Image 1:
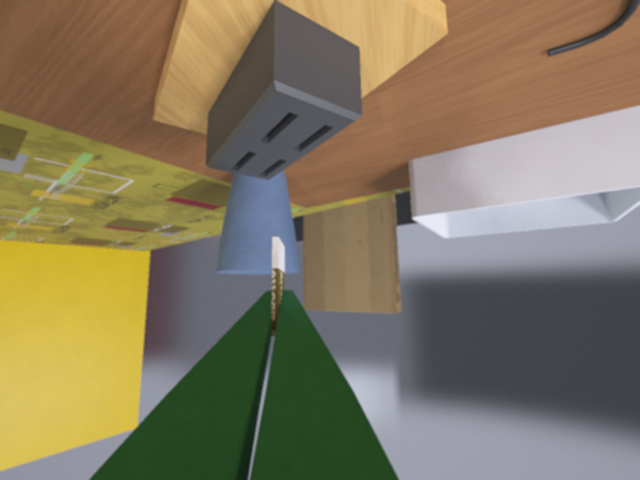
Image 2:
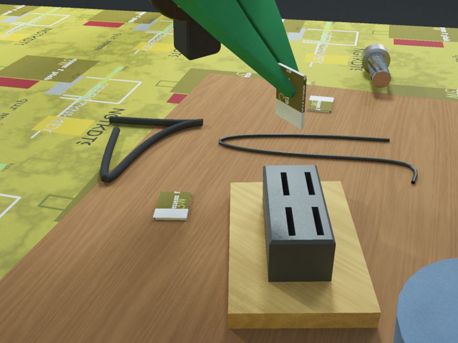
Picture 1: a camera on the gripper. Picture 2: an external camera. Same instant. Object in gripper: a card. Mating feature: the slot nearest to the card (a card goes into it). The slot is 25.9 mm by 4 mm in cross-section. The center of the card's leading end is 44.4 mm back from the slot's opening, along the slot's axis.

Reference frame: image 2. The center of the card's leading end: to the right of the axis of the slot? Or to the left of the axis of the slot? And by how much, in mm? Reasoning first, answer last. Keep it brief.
Leading end at (289, 121), slot at (284, 183)
Gap along the axis ≈ 44.4 mm
Pushed straight in, it lands at (286, 183)
Its miss has a component of 1.4 px right
Scale that way ≈ 1.58 px/mm
Offset = 1.4 / 1.58 = 0.9 mm
Final answer: 0.9 mm right
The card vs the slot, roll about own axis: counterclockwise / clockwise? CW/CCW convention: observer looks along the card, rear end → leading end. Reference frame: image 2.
Counterclockwise
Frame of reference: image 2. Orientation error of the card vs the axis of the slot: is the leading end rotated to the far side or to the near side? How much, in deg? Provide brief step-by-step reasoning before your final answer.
Leading end at (289, 121)
30 mm back along its center line: (291, 72)
If it were straight, that would be at (291, 72)
The difference has a component of 0.1 px to the far side
At about 0.69 px/mm, that's 0.1 / 0.69 = 0.1 mm
Its rear end leans asin(0.1 / 30) = 0° that way
Final answer: 0°
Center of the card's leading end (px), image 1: (279, 242)
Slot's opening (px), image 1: (277, 129)
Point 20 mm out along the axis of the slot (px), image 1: (277, 178)
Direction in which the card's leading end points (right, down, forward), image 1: [-0.02, -0.99, 0.16]
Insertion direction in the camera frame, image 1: [-0.01, -0.99, 0.16]
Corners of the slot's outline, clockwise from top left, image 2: (280, 172), (286, 172), (289, 195), (283, 195)
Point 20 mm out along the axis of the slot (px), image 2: (286, 156)
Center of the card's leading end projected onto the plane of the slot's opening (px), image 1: (279, 129)
